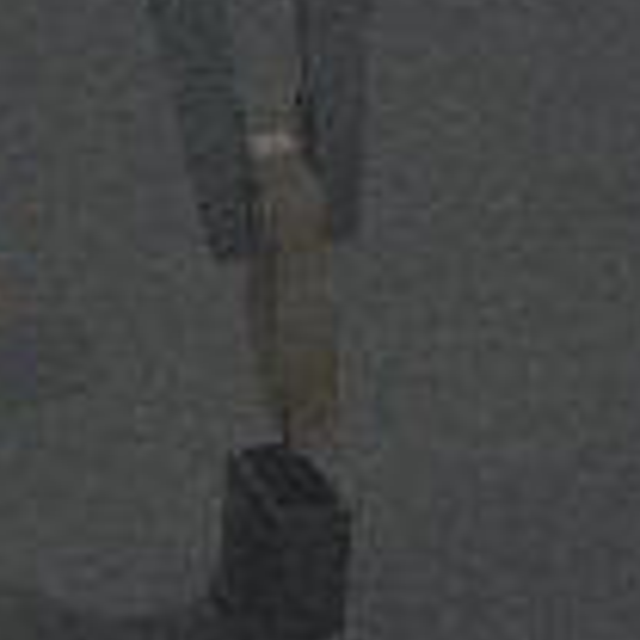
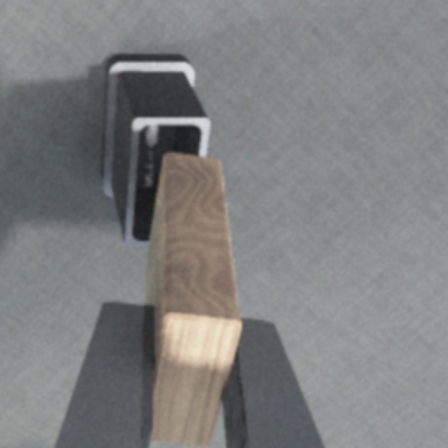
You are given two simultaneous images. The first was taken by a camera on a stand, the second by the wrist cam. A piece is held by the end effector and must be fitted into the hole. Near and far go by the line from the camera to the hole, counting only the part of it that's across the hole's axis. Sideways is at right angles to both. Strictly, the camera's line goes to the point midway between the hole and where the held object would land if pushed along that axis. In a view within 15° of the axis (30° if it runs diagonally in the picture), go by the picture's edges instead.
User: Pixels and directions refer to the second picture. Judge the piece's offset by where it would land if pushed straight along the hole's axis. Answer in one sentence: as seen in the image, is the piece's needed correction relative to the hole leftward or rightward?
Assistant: Its needed correction is leftward.

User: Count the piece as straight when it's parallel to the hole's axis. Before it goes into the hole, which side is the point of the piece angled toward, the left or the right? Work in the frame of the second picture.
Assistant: It's angled toward the right.

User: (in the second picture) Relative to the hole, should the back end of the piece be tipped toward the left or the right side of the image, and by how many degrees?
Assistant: Toward the right side, 9 degrees

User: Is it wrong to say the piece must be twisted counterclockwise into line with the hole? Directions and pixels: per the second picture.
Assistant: No

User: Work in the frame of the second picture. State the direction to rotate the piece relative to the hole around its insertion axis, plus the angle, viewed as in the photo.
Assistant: counterclockwise, 4°

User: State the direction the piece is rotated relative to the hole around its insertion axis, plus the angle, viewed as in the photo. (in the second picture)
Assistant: clockwise, 4°
